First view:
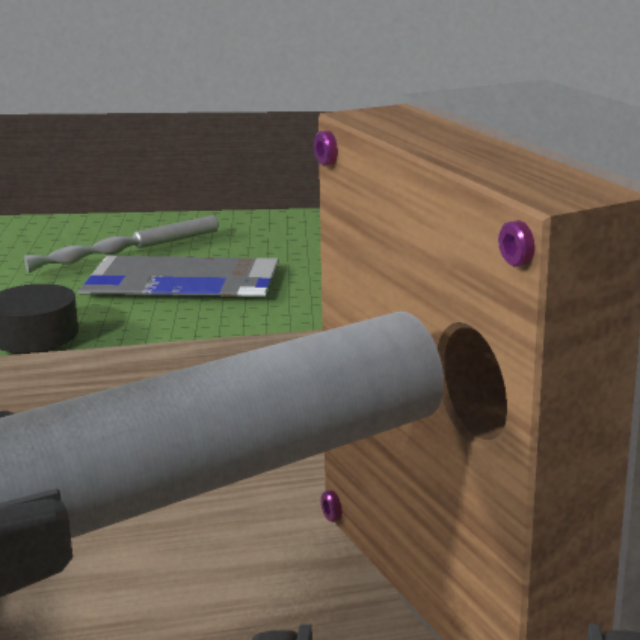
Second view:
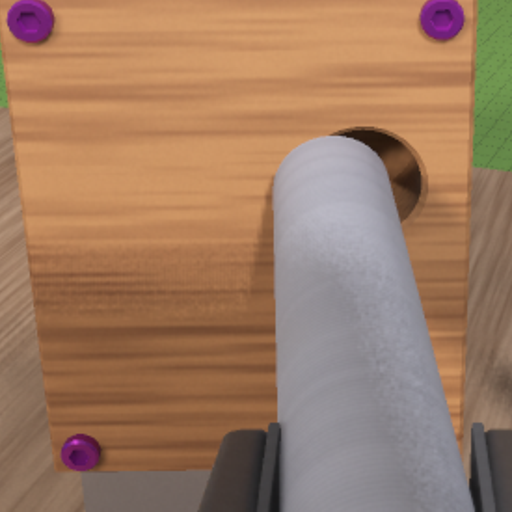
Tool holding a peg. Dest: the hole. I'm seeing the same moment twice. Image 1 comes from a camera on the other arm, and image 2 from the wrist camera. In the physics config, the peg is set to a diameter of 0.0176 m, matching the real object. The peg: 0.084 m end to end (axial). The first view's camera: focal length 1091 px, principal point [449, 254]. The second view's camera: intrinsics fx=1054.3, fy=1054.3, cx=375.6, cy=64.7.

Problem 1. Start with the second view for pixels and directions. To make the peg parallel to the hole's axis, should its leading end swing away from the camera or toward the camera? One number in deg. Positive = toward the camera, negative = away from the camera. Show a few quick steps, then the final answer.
Leading end at [331, 189]
50 mm back along its center line: [360, 398]
If it were straight, that would be at [322, 399]
The difference has a component of 0.9 px toward the camera
At about 7.84 px/mm, that's 0.9 / 7.84 = 0.1 mm
Its tail end leans asin(0.1 / 50) = 0° that way
=> 0

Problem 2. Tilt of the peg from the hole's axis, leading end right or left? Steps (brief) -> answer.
Leading end at [331, 189]
50 mm back along its center line: [360, 398]
If it were straight, that would be at [322, 399]
The difference has a component of 38.3 px right
At about 9.39 px/mm, that's 38.3 / 9.39 = 4.1 mm
Its tail end leans asin(4.1 / 50) = 5° that way, so its leading end points left
=> left

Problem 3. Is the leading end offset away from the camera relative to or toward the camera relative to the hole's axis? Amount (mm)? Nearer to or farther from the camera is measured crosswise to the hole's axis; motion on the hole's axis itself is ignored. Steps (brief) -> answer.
The second view: leading end at [331, 189], hole at [363, 186]
The first view: leading end at [410, 364], hole at [469, 385]
Let g be the gap along the axis, d the offset away from the second view's camera, and s the offset to the right in the second view
s ≈ -4.9 mm
In the second view it looks 0.3 mm out along the axis: 0.44 g + 0.9 d + 0.03 s = 0.3
In the first view it looks 8.3 mm out along the axis: 0.86 g + 0.27 d - 0.42 s = 8.3
Solving: g = 8.4 mm, d = -3.6 mm
=> toward, 3.6 mm

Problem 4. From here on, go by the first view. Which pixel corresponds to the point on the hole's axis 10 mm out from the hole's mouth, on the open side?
[417, 399]

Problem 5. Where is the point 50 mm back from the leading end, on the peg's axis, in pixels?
[108, 456]

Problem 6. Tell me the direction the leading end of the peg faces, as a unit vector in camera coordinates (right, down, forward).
[0.80, -0.19, 0.58]

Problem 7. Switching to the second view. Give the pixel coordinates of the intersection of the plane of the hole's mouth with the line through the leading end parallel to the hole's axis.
[332, 165]

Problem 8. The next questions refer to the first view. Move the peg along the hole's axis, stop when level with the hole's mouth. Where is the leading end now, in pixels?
[454, 353]
